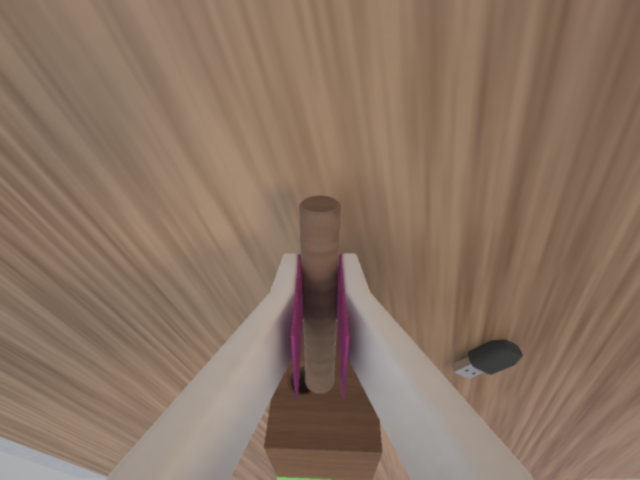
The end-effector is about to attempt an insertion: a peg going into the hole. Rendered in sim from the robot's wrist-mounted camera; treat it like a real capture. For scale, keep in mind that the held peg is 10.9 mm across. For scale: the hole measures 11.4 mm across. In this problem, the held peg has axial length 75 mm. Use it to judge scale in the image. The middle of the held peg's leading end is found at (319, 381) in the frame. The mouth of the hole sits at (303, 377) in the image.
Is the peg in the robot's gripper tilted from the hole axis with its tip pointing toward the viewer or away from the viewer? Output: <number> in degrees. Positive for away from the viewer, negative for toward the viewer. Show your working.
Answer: If it were straight, the peg would be seen about 24° from end-on
It's seen about 34° from end-on
Its rear end leans 34 - 24 = 10° away from the viewer, so its tip points toward the viewer
Answer: -10
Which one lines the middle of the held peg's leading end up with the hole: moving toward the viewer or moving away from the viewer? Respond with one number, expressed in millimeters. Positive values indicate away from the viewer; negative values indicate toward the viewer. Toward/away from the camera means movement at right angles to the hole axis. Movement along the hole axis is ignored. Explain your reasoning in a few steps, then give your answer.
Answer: Tip at (319, 381), hole at (303, 377)
Gap along the axis ≈ 10.5 mm
Pushed straight in, it lands at (320, 392)
Its miss has a component of 16.8 px toward the viewer
Scale that way ≈ 2.46 px/mm
Offset = 16.8 / 2.46 = 6.8 mm
Answer: 6.8
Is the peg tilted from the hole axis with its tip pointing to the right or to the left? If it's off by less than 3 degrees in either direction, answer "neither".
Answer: neither
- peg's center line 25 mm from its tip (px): (319, 336)
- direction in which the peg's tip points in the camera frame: [0.00, 0.84, 0.54]
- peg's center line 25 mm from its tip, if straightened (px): (318, 347)
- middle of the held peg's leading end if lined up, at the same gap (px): (302, 365)
